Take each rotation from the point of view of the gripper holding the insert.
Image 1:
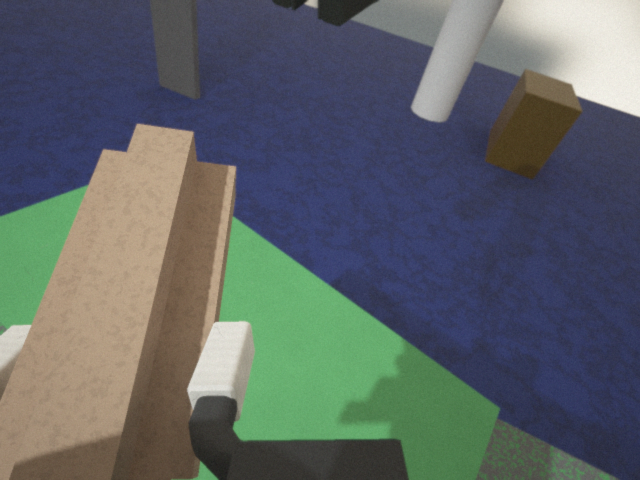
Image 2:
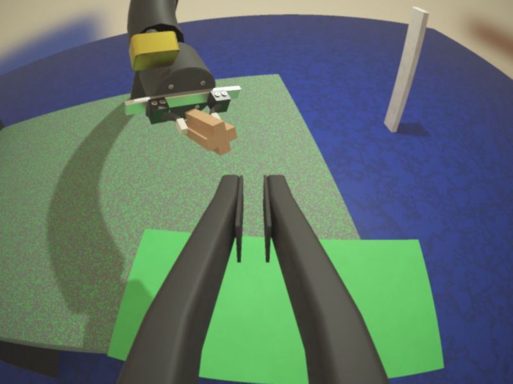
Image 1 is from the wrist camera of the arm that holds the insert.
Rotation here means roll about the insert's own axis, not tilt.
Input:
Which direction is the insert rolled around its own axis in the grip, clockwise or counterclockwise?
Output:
Clockwise

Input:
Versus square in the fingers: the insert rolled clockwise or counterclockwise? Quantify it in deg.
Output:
Clockwise, 13.0°
